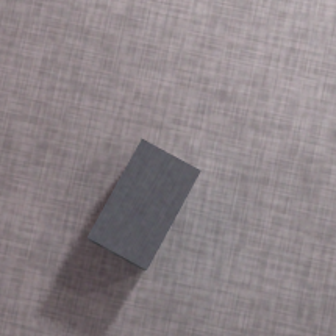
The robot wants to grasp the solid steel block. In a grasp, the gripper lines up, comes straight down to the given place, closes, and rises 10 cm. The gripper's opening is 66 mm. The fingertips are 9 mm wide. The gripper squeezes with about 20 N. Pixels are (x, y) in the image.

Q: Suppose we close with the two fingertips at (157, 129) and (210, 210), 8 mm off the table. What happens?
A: It slips out as the fingers close.
